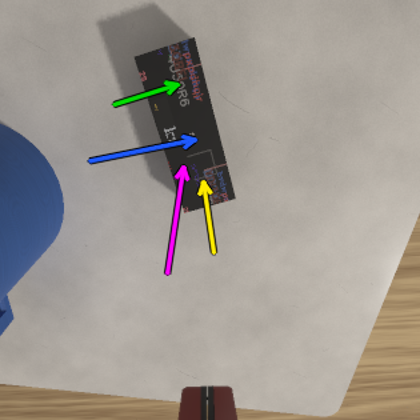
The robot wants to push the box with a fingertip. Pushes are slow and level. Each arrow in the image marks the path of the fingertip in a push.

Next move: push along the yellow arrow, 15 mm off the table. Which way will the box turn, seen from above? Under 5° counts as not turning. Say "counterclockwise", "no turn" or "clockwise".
no turn
